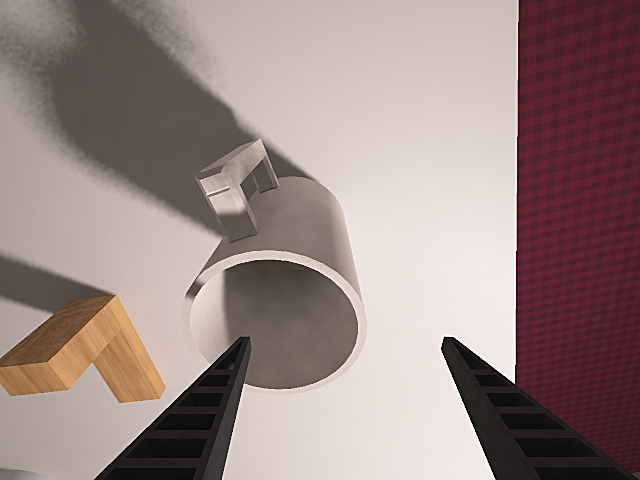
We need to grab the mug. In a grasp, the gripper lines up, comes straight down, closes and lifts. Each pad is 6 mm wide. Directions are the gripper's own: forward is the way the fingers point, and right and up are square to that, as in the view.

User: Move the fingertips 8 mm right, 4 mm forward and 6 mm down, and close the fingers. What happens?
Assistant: The fingers miss it, and close on air.

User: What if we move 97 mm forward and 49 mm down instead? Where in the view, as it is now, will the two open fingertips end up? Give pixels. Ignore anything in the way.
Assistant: (285, 293) and (378, 293)

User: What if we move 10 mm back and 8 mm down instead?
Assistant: (246, 383) and (449, 383)

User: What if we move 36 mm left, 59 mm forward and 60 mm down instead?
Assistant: (220, 344) and (328, 345)

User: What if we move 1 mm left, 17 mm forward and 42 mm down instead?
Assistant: (264, 385) and (409, 385)

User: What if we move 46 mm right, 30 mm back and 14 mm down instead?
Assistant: (400, 463) and (639, 463)

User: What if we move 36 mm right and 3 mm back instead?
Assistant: (356, 350) and (552, 350)

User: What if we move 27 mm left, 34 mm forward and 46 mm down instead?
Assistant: (220, 362) and (349, 362)

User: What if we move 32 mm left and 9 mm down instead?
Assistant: (162, 361) and (347, 361)
